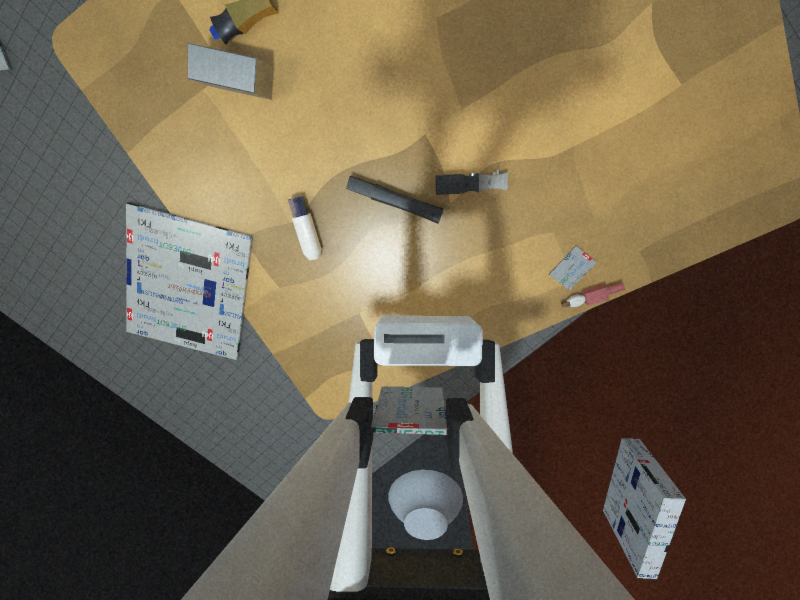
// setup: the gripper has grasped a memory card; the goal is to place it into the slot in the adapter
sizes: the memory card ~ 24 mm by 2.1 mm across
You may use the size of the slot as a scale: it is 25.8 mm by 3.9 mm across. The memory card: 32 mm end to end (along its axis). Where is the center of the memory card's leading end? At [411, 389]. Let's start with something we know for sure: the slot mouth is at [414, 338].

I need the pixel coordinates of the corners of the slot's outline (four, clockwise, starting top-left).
[383, 334], [444, 334], [444, 343], [383, 343]

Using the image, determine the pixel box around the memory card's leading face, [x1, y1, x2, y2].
[381, 386, 442, 392]

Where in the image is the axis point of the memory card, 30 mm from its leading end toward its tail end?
[409, 427]

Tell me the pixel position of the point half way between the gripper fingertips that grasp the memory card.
[409, 418]

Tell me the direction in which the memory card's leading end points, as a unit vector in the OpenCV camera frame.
[0.06, -0.18, 0.98]

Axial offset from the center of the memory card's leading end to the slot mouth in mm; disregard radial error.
Unclear when looking along the axis: probably 9 to 26 mm. A look from the side would settle it.

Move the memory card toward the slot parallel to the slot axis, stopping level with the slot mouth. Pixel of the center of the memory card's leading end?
[411, 379]

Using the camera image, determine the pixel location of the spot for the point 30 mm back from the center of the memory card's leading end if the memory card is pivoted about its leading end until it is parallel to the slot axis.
[412, 420]

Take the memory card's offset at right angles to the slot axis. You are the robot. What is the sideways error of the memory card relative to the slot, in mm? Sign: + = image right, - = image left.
-1.0 mm

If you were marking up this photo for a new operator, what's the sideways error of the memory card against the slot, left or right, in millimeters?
Left, 1.0 mm

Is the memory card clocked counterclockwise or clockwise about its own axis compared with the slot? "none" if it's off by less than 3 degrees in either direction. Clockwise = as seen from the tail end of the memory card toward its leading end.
none

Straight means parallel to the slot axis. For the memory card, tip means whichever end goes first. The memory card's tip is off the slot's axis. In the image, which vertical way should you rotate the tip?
Down

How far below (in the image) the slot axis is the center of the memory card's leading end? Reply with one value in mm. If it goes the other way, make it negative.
17.8

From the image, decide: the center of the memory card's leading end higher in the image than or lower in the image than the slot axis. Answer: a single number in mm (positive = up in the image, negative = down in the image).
-17.8

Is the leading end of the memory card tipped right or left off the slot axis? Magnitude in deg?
right, 2 degrees

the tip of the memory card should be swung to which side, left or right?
left

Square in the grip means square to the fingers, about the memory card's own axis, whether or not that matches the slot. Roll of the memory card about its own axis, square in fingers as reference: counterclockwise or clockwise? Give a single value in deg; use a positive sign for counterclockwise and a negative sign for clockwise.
0
